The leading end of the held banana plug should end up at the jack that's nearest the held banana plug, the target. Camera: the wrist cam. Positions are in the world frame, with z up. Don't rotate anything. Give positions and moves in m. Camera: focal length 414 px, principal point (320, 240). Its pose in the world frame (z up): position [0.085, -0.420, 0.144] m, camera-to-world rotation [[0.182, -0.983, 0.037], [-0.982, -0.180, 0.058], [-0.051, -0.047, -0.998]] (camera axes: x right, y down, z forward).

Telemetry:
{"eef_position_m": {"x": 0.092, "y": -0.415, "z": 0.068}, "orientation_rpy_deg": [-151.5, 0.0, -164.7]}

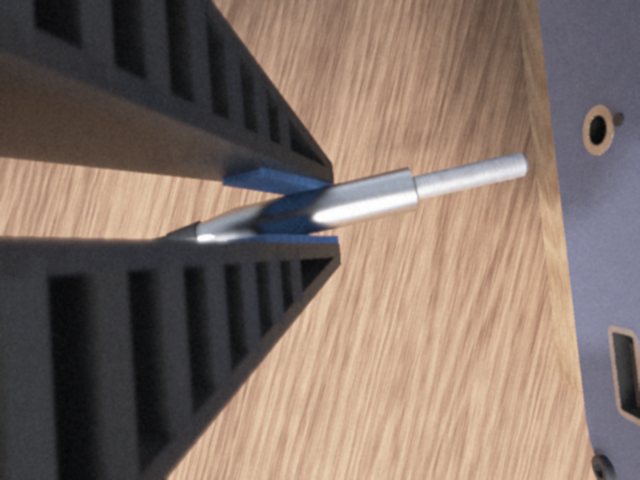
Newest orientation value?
[-151.5, 0.0, -164.7]

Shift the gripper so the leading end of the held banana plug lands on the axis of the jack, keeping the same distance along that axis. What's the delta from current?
{"x": 0.004, "y": 0.001, "z": 0.000}

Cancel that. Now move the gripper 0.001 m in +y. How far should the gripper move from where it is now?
{"x": 0.000, "y": 0.001, "z": 0.000}
